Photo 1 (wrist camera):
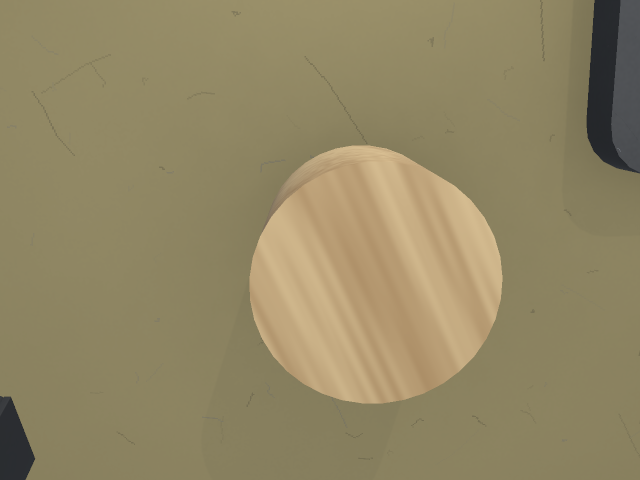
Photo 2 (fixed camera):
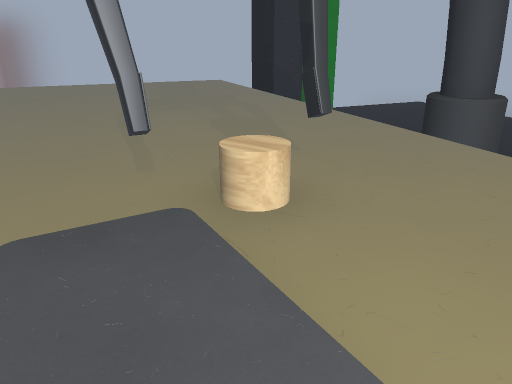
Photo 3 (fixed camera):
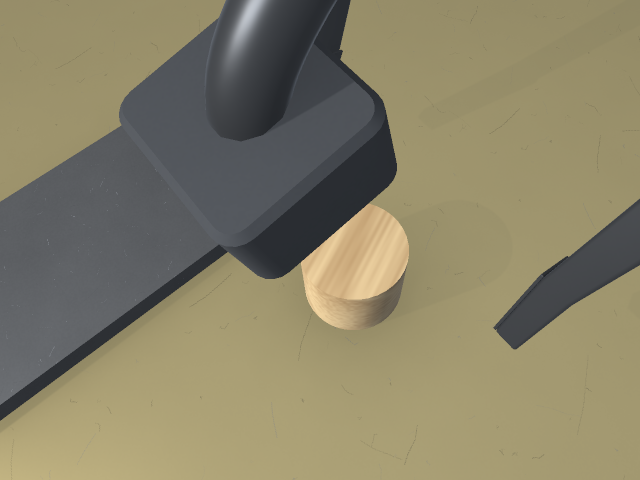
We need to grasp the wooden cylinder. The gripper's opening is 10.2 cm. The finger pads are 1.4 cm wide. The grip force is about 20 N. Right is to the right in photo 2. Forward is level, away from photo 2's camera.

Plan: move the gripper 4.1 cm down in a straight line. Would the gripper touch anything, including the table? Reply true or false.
true
